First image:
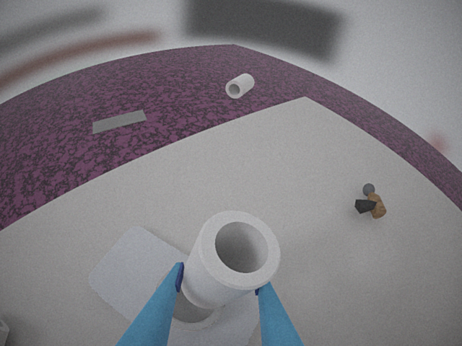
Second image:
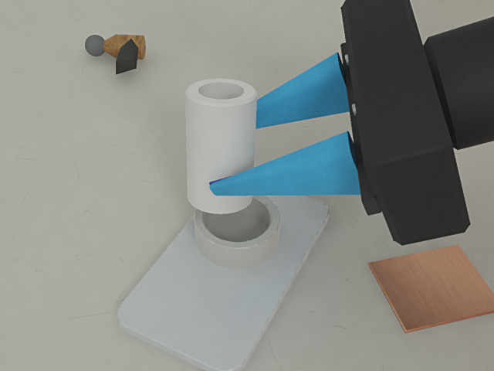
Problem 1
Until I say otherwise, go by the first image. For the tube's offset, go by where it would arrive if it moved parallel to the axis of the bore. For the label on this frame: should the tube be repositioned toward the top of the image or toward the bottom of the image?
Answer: Bottom
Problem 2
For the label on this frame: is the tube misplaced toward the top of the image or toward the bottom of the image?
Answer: Top
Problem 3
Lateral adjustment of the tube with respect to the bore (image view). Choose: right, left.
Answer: Left
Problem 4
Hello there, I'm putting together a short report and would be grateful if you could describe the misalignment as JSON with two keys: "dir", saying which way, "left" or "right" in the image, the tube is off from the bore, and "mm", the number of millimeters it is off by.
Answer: {"dir": "right", "mm": 10.3}
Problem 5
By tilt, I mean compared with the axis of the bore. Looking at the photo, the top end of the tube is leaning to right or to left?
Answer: right
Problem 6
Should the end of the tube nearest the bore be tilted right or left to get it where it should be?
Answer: right
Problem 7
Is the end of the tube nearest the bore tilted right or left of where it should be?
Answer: left
